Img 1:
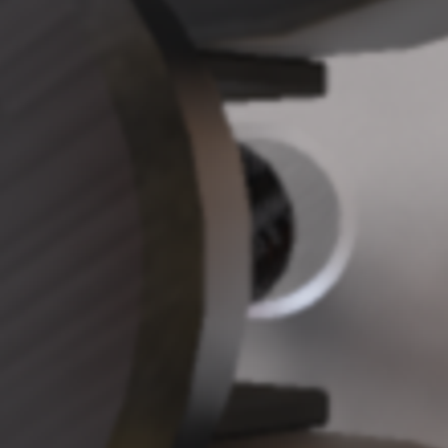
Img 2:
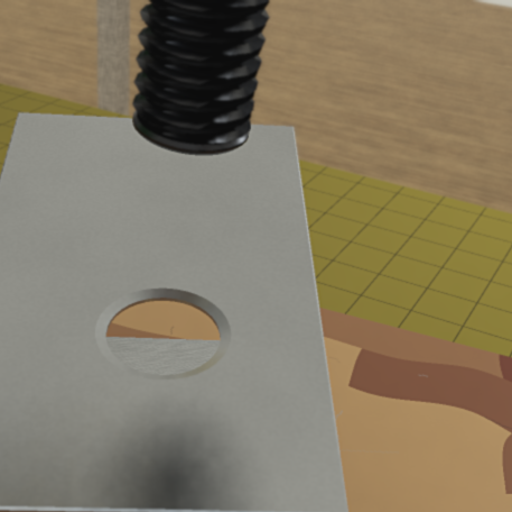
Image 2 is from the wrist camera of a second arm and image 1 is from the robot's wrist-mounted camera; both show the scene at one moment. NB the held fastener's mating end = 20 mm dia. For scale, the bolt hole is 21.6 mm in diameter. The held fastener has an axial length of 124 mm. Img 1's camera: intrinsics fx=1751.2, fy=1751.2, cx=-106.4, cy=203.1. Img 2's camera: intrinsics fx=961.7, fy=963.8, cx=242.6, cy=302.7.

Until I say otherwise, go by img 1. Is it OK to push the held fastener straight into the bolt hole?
No. Tilt the held fastener's tail end 6° toward the top of the picture, pivoting on its tip. Move the held fastener 0.7 mm right and 5.2 mm toward the top of the picture. Then guide it straight in.
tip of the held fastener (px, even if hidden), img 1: [204, 227]
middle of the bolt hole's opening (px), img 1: [254, 219]
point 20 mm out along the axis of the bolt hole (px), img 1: [235, 201]
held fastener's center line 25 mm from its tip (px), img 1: [162, 230]
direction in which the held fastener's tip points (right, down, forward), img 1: [0.32, 0.00, 0.95]
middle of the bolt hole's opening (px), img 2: [163, 331]
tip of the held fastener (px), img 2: [190, 129]
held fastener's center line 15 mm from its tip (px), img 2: [201, 41]
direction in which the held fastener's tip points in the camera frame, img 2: [-0.14, 0.81, 0.57]
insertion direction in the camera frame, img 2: [-0.08, 0.76, 0.65]
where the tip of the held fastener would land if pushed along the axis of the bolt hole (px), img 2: [181, 317]
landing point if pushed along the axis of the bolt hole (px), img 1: [250, 259]

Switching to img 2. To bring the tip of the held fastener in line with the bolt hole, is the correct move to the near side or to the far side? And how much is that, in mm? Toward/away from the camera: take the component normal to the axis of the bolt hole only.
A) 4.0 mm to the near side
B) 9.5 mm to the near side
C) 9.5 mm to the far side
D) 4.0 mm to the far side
A

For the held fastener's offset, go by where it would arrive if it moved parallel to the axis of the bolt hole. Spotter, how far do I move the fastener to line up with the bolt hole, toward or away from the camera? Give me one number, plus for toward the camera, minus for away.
+4.0 mm
